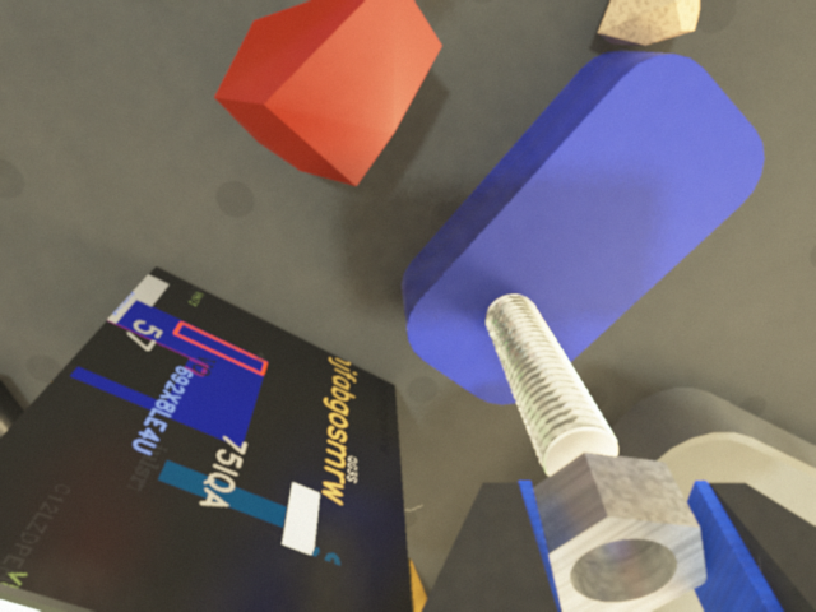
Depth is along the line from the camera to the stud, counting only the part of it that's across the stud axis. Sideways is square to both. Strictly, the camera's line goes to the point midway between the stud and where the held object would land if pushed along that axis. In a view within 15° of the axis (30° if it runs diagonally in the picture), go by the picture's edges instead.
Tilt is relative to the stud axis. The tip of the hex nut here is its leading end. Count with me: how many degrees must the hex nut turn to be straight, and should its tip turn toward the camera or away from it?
2 degrees, away from the camera.

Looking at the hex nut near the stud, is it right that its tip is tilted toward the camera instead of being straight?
Yes

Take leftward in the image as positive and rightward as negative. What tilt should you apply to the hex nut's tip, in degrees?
5°

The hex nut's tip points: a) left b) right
b

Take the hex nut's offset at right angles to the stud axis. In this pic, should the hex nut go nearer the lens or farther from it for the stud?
Nearer

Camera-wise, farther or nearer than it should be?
Farther

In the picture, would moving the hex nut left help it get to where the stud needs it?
No

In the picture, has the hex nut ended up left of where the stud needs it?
Yes
